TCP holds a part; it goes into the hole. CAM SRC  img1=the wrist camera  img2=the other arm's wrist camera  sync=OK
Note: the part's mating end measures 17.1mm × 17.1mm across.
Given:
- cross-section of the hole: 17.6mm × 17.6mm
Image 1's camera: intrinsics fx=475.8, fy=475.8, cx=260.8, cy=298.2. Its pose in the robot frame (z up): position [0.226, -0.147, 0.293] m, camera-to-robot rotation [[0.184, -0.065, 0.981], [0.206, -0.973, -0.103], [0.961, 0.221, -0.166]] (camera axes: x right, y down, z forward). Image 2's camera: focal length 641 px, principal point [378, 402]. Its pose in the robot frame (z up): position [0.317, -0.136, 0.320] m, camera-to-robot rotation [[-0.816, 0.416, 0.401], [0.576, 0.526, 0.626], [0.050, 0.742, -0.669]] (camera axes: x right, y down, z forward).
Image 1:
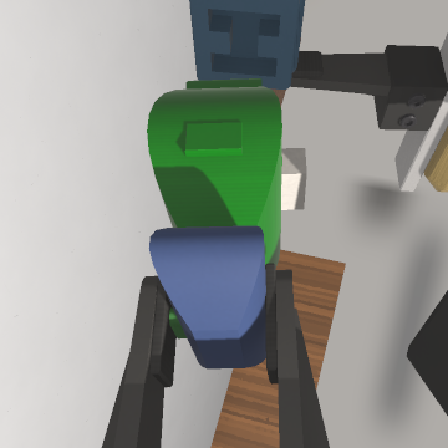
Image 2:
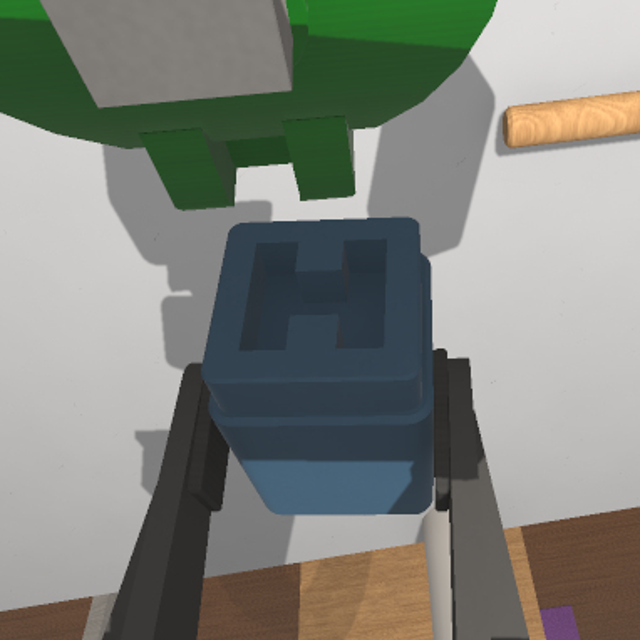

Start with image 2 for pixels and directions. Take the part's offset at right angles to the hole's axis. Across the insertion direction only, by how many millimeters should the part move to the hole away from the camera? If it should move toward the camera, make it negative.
-2.4 mm
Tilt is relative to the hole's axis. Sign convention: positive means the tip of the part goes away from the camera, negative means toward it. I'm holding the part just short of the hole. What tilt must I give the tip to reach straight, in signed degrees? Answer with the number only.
-5
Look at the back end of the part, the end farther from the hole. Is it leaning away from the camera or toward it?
Toward it
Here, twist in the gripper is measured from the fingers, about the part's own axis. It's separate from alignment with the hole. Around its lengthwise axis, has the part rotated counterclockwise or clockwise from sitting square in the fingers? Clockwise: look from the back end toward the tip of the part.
clockwise
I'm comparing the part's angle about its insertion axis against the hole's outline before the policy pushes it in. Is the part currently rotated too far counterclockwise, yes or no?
Yes.
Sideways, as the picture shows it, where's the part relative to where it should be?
Too far left
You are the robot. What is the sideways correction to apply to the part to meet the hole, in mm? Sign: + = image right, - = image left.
+1.0 mm
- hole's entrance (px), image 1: [243, 45]
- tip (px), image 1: [227, 108]
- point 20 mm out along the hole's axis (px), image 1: [236, 100]
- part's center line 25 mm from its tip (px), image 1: [225, 190]
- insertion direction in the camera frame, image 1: [0.08, -0.90, 0.43]
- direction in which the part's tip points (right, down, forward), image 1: [-0.01, -0.90, 0.44]
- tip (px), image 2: [269, 142]
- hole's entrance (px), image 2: [316, 292]
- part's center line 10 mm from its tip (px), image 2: [244, 50]
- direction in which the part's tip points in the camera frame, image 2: [0.06, 0.43, 0.90]
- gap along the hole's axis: 20.9 mm
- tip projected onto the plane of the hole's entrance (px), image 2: [304, 280]
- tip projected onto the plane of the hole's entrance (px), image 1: [236, 50]
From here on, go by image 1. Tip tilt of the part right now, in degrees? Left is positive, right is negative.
+5°
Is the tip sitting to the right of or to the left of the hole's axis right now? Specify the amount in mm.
1.8 mm left
